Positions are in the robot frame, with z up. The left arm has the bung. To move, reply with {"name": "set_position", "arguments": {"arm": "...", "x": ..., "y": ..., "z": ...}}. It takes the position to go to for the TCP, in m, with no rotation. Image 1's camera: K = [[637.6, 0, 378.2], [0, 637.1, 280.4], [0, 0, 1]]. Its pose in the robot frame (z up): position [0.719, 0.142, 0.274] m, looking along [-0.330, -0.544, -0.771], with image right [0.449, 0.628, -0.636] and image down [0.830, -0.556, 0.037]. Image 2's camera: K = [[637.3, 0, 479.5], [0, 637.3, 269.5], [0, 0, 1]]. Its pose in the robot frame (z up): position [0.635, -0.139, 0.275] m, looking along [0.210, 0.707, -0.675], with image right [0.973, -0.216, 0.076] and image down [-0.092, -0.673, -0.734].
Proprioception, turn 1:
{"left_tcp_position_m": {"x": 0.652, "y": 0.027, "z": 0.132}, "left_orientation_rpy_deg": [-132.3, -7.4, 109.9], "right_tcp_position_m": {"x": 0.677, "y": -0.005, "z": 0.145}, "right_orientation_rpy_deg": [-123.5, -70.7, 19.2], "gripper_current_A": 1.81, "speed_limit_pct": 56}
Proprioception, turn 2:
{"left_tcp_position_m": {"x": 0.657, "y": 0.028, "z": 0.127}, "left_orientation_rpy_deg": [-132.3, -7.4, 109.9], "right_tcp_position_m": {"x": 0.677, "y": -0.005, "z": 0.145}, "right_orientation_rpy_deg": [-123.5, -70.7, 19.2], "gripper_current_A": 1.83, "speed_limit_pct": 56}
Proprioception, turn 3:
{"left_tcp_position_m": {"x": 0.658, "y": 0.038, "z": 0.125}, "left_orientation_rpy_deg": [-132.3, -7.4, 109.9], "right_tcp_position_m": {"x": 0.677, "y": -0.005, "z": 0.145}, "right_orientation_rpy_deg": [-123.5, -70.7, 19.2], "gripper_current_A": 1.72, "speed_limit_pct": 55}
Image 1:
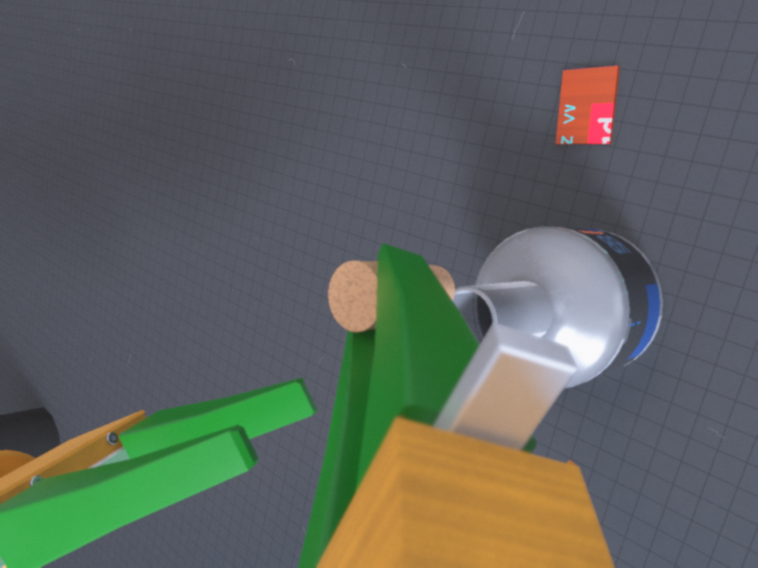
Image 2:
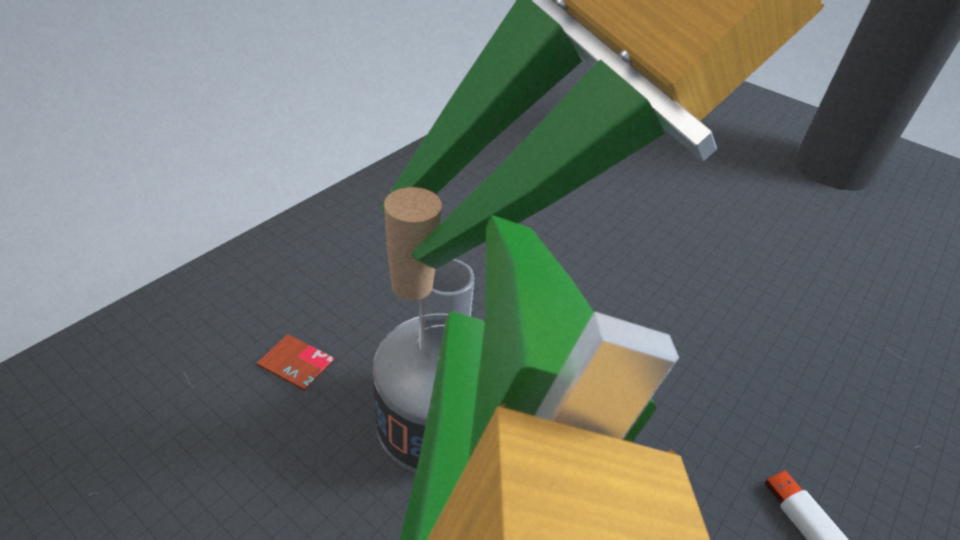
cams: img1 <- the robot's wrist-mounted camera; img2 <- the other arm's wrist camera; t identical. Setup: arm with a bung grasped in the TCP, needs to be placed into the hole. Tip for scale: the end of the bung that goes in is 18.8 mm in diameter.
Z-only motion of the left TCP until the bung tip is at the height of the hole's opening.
{"name": "set_position", "arguments": {"arm": "left", "x": 0.658, "y": 0.038, "z": 0.125}}
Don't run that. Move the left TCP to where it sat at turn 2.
{"name": "set_position", "arguments": {"arm": "left", "x": 0.657, "y": 0.028, "z": 0.127}}
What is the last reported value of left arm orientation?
[-132.3, -7.4, 109.9]
